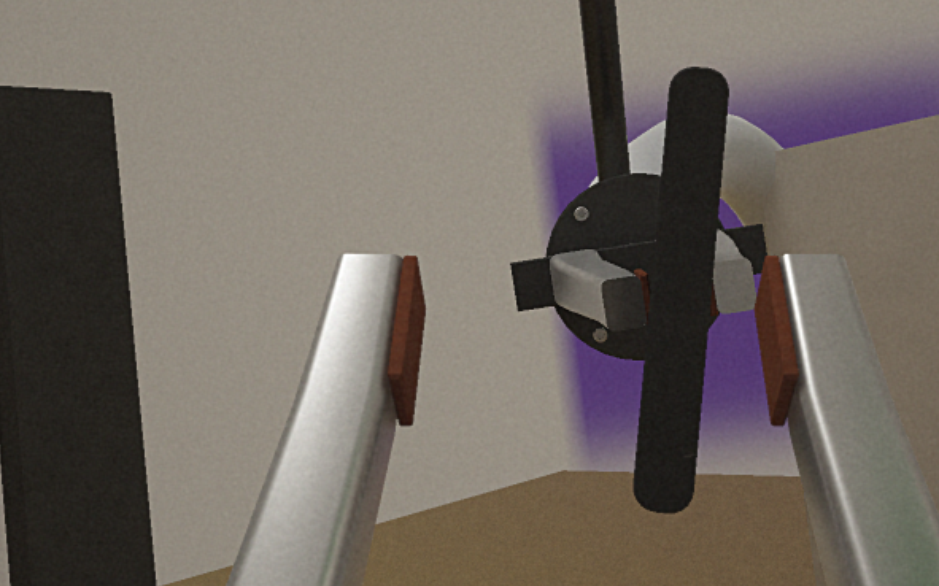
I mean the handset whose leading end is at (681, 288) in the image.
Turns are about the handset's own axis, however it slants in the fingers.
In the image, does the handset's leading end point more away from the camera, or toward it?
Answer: toward
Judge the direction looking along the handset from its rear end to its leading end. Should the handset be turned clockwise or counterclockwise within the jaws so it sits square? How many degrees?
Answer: 14° clockwise
